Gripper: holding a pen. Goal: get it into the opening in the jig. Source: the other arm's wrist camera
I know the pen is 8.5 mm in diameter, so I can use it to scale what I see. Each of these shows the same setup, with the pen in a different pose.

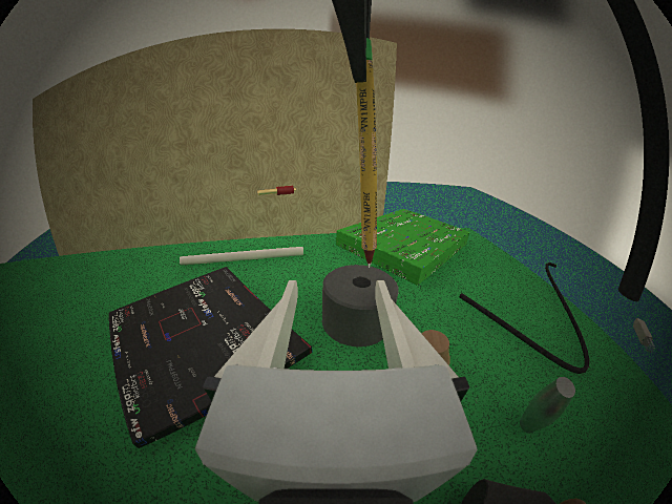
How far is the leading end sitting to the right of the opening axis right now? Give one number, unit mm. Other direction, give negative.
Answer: 3.5

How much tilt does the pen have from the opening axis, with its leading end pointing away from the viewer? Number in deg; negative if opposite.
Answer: 1
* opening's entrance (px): (361, 281)
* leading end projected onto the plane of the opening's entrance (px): (366, 288)

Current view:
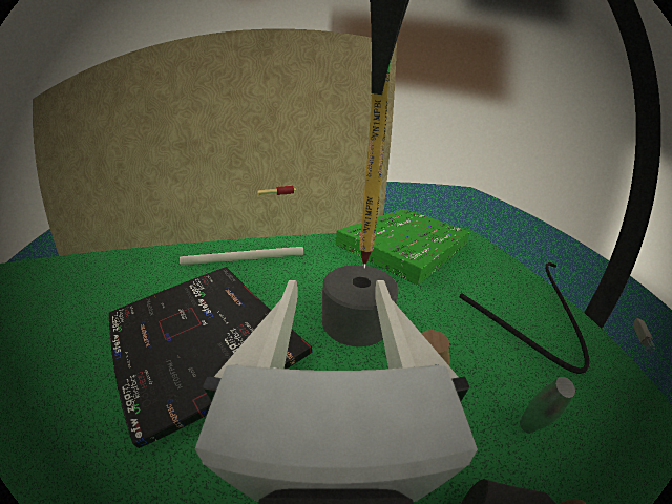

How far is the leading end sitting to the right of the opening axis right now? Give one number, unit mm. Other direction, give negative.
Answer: 0.5

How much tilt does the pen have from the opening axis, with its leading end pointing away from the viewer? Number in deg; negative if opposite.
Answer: 0
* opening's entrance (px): (361, 281)
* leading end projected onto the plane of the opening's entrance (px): (362, 282)

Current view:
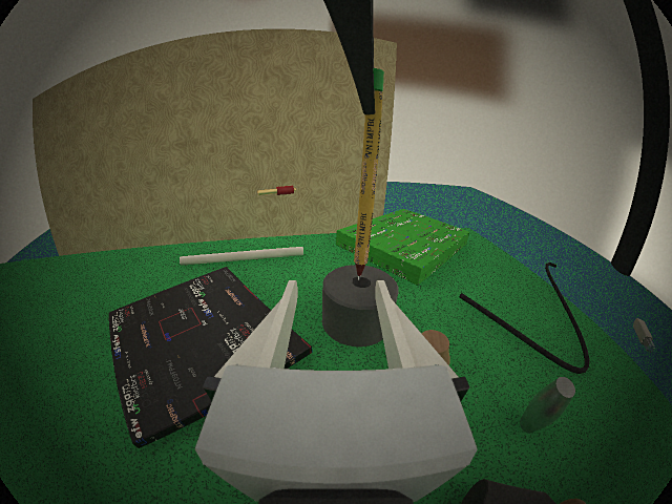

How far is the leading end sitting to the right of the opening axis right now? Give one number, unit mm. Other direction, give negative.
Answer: -1.9

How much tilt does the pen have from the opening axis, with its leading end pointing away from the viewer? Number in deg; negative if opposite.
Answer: 0
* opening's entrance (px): (361, 281)
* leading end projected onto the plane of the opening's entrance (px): (358, 280)

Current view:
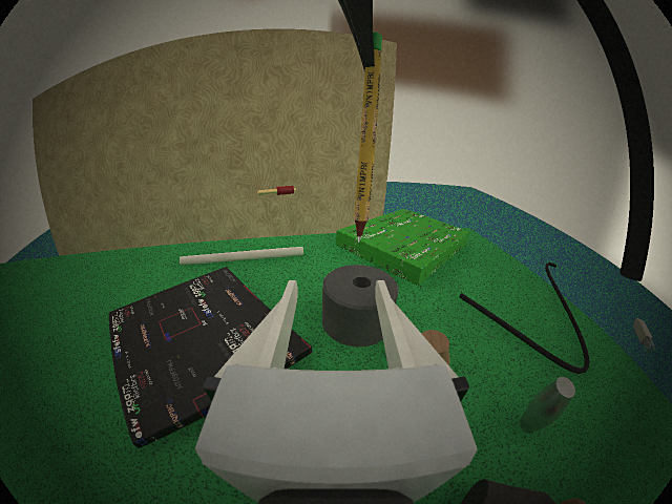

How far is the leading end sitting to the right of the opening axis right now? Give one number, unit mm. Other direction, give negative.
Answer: -4.3

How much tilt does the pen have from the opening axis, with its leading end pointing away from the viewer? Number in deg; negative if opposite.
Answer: -7
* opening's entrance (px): (361, 281)
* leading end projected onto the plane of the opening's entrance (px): (354, 281)

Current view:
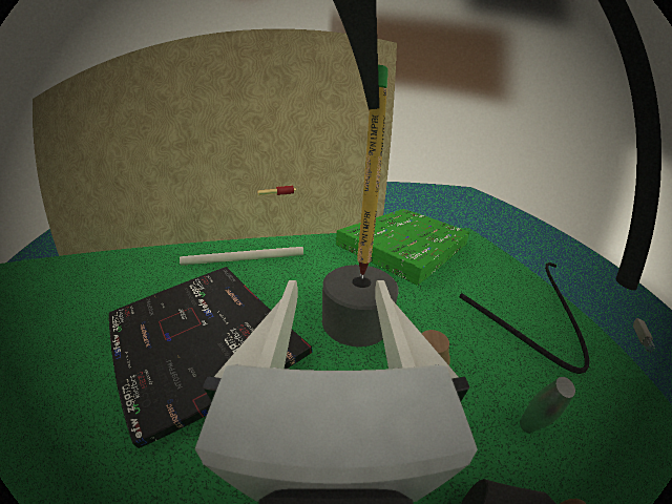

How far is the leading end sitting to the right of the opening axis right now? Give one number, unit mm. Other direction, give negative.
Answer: 0.0

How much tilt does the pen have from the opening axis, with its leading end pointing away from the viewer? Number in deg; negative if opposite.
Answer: 0
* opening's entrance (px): (361, 281)
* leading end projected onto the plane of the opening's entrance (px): (361, 281)

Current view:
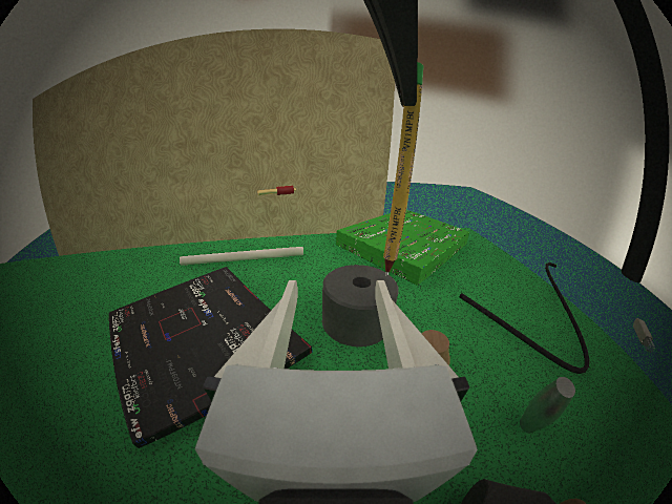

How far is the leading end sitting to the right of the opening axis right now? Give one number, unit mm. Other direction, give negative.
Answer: 15.3

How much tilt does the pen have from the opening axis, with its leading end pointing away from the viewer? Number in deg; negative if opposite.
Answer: 0
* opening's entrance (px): (361, 281)
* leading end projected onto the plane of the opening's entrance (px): (385, 284)

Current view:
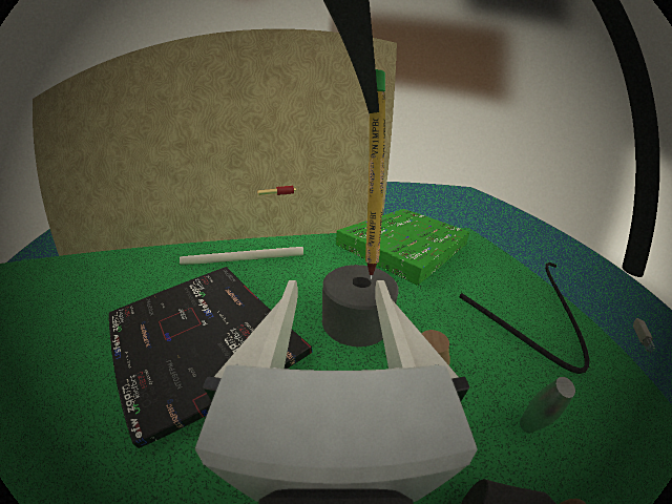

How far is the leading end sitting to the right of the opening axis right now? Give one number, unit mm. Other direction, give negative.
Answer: 5.7

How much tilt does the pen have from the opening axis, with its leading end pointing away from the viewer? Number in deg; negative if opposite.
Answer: -1
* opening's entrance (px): (361, 281)
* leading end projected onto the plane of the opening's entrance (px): (370, 280)

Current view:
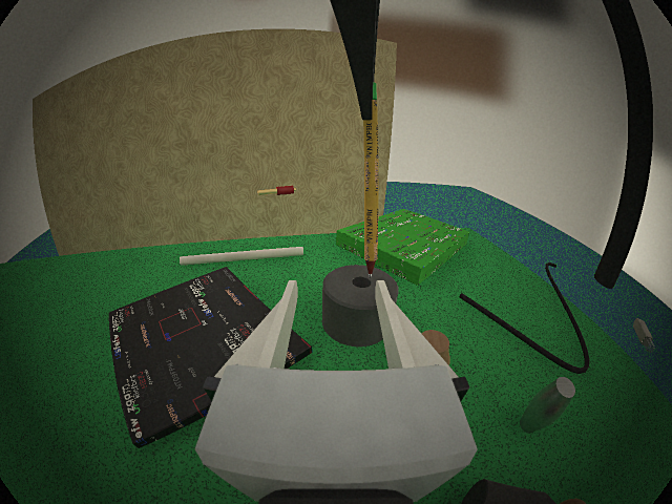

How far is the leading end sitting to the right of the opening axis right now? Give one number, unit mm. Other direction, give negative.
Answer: 5.2

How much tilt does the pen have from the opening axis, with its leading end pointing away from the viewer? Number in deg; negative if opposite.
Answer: -9
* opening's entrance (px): (361, 281)
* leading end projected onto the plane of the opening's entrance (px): (370, 278)
